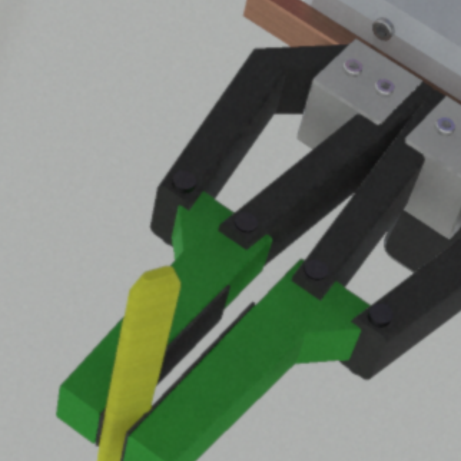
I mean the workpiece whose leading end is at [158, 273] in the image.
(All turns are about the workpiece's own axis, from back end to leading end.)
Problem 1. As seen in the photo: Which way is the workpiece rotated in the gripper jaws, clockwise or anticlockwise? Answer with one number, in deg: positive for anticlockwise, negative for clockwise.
-28
